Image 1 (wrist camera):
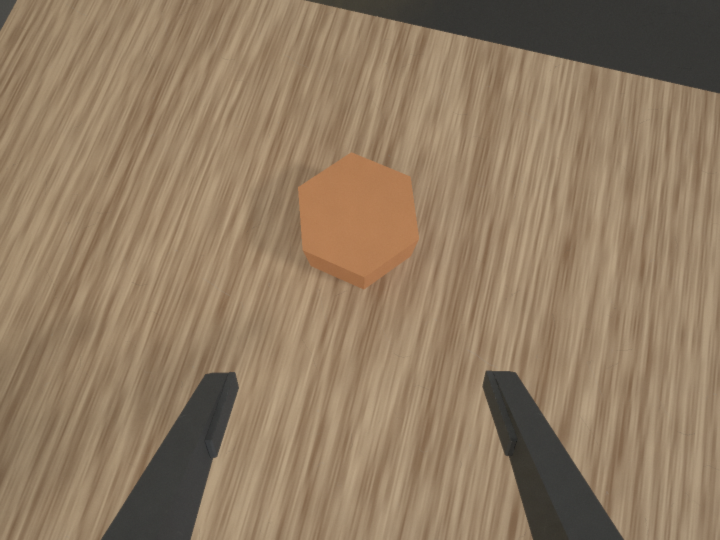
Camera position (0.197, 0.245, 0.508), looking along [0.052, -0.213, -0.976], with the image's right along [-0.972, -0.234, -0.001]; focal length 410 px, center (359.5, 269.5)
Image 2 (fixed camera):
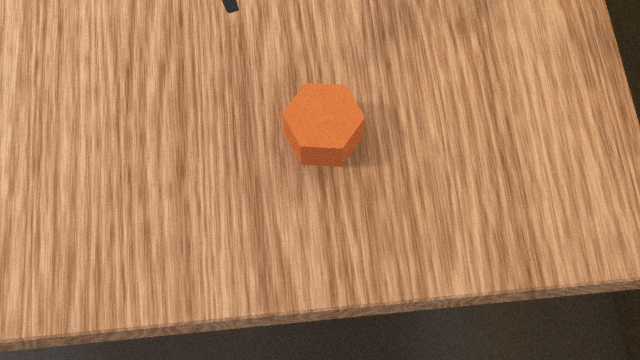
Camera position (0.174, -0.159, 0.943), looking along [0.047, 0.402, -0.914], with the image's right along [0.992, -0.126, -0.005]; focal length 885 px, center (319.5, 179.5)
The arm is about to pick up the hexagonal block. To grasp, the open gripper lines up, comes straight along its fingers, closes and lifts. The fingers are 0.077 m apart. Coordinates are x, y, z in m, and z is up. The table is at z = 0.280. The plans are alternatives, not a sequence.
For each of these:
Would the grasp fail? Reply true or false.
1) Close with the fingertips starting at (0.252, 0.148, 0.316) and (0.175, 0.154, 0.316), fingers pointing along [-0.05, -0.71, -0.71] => true
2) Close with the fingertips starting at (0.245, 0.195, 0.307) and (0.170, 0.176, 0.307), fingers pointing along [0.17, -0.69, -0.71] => false
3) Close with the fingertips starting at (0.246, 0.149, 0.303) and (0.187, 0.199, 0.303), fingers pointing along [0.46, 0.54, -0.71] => false
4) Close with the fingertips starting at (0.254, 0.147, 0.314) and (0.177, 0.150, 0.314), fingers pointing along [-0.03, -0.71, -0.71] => true
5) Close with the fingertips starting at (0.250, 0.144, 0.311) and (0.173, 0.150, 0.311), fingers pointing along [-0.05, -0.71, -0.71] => true
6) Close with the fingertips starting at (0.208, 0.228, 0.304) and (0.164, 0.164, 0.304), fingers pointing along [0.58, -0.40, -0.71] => true
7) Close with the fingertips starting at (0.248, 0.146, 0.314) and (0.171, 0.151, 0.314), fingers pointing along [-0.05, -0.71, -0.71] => true
